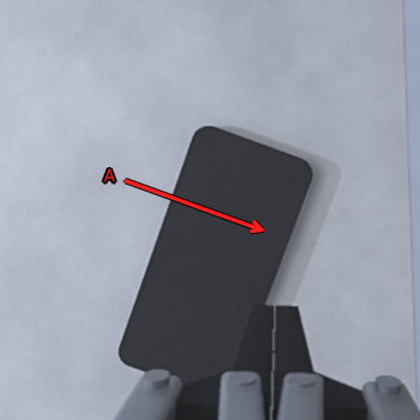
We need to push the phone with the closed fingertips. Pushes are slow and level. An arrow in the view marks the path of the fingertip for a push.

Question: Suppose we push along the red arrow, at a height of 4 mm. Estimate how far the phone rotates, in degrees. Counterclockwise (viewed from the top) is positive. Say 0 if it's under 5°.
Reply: -37
